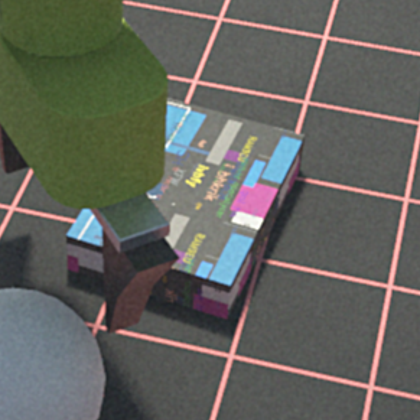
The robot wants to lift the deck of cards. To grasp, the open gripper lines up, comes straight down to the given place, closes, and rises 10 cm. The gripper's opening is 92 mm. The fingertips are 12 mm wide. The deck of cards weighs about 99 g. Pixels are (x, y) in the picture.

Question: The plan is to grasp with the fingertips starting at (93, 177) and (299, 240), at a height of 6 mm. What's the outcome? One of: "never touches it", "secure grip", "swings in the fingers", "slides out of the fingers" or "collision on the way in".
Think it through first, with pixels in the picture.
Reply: Way in: clear.
The fingers overlap it by 13 mm from their tips.
Width at the pads: 67 mm
Once gripped, the pads press on it head-on.
Weight: about 99 g
Center of mass: (189, 200), 0 mm horizontally from the middle of where it's gripped
The pads can hold that.
Answer: secure grip
